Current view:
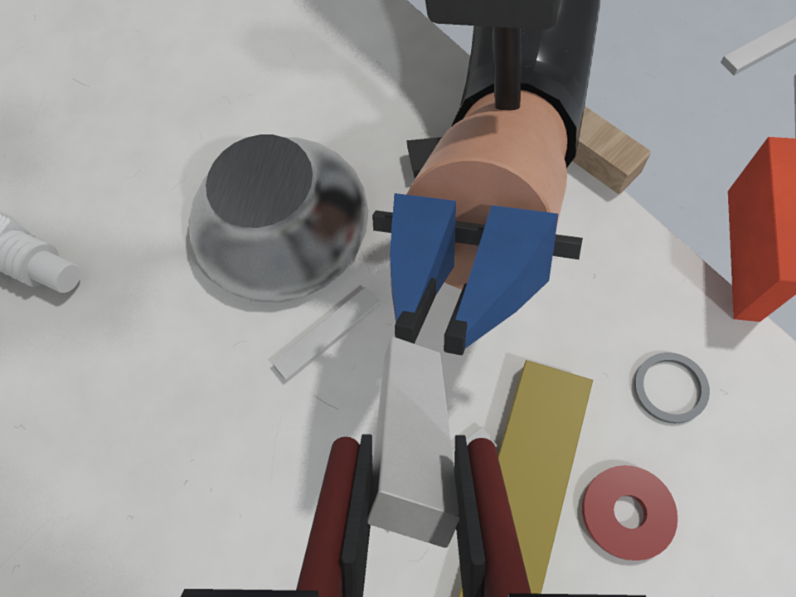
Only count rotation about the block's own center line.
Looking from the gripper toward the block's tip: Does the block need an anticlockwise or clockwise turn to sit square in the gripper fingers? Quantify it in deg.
Anticlockwise, 20°

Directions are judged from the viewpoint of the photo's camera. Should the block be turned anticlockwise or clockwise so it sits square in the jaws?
Anticlockwise

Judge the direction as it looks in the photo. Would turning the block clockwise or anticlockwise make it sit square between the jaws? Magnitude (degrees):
Anticlockwise, 20°

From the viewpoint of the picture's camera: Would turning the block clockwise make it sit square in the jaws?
No
